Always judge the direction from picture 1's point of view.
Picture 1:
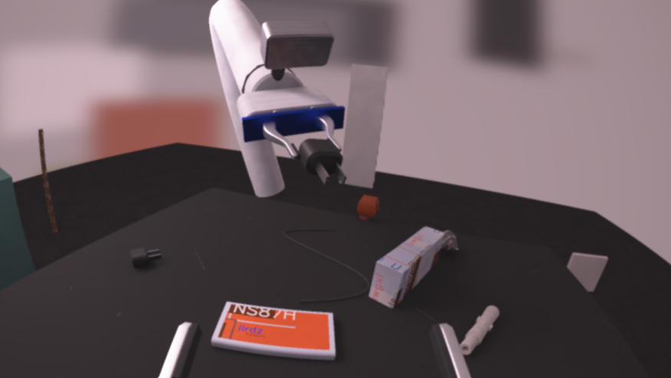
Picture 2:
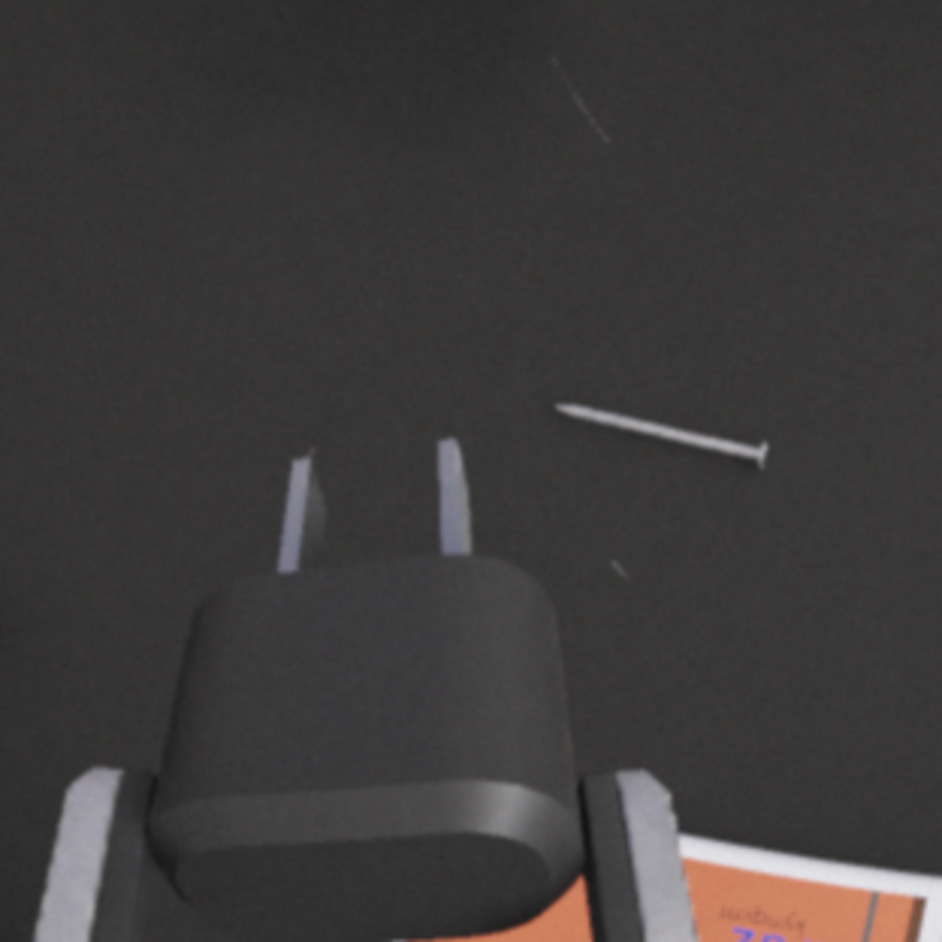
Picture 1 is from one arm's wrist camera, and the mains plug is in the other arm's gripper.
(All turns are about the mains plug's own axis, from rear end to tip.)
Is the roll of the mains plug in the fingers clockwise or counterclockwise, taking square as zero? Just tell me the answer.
clockwise
